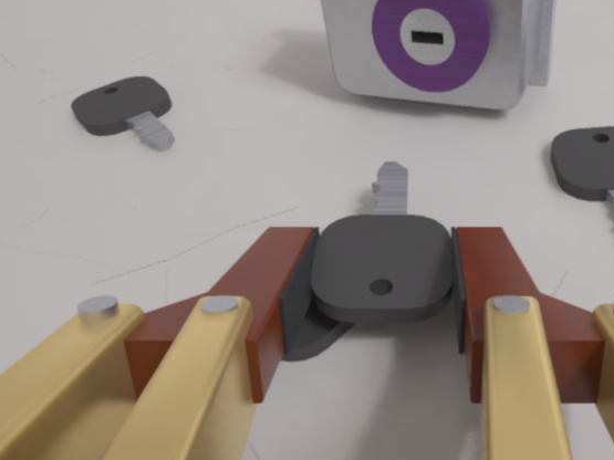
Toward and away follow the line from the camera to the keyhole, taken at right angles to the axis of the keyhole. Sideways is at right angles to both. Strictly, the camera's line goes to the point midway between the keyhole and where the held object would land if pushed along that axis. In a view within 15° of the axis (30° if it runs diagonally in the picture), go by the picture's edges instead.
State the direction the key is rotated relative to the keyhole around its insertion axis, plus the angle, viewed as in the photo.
clockwise, 4°

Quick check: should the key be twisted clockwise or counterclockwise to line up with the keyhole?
counterclockwise

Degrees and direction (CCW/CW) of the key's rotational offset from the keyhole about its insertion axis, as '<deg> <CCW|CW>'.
4 CW

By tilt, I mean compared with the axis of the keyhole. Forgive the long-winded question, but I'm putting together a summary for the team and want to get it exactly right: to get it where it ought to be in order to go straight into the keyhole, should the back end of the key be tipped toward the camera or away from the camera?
Away

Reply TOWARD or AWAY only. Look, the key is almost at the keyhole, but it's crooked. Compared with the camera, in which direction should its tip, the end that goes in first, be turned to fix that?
TOWARD

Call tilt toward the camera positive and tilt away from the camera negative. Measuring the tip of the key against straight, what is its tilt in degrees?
-11°

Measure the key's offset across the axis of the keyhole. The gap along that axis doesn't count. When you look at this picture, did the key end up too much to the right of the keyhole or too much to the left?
right

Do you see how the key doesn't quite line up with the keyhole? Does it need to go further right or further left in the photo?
It needs to go further left.

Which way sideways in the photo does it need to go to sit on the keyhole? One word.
left

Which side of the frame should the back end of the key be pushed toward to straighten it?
Left

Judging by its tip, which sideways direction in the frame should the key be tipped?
Right

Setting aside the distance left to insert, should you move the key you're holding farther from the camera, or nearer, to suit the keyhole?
Nearer

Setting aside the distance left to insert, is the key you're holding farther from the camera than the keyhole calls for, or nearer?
Farther
